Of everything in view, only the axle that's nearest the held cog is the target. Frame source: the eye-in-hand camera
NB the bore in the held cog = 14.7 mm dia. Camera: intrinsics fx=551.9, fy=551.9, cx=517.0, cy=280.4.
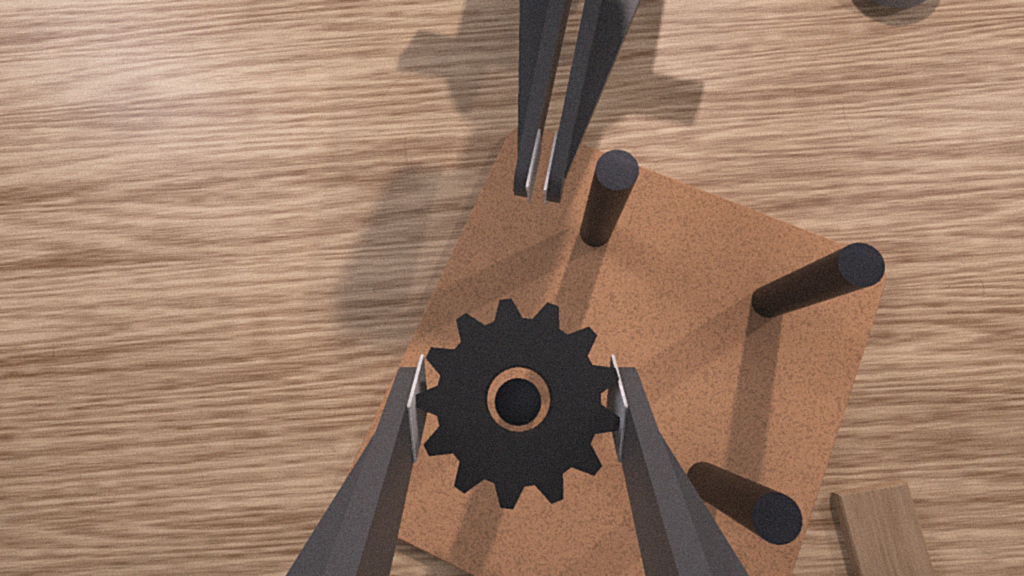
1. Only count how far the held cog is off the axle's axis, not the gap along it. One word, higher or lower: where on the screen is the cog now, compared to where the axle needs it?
higher
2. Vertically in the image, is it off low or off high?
High
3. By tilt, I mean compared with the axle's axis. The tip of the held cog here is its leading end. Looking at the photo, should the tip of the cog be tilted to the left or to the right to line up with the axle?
To the right.
